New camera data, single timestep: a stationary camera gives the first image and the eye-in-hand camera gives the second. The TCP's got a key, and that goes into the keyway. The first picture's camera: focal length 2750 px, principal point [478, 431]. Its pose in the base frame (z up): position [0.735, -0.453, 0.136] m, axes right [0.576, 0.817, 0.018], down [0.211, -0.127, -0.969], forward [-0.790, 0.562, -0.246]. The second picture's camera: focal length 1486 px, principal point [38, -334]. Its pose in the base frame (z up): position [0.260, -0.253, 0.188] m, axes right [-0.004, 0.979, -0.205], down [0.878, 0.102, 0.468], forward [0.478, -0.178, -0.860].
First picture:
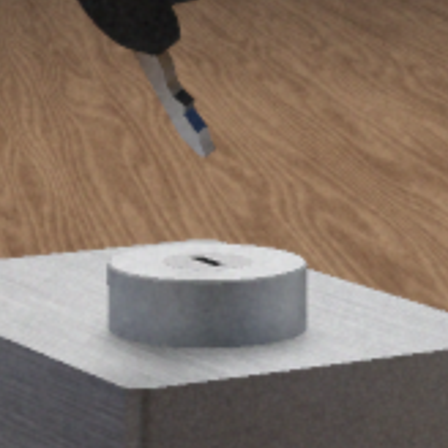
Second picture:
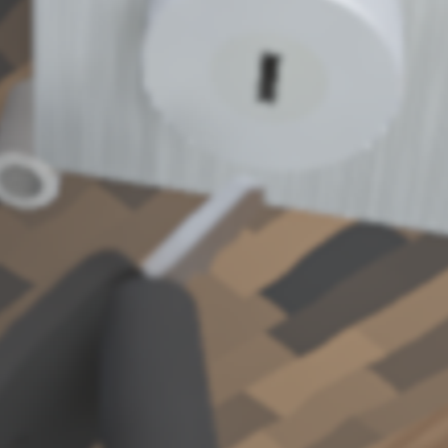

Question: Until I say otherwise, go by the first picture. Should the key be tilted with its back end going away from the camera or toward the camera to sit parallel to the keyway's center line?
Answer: Away
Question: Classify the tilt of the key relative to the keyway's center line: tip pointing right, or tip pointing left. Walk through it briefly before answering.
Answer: Tip at [207, 152]
20 mm back along its center line: [144, 40]
If it were straight, that would be at [206, 16]
The difference has a component of 61.5 px left
At about 6.96 px/mm, that's 61.5 / 6.96 = 8.8 mm
Its back end leans asin(8.8 / 20) = 26° that way, so its tip points right
So: Right
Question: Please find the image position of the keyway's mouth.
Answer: [207, 261]
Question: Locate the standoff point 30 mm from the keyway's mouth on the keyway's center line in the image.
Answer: [206, 60]
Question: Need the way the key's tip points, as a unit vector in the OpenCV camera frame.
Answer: [0.40, 0.75, 0.53]
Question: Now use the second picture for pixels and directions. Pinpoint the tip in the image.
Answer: [257, 189]
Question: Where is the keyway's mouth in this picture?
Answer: [268, 77]
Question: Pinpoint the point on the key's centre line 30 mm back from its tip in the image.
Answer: [62, 382]
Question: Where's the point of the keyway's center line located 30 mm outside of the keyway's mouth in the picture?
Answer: [246, 296]
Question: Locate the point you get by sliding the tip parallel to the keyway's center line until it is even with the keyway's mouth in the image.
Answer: [268, 78]
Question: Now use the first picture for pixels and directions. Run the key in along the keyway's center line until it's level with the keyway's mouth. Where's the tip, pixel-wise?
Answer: [207, 261]
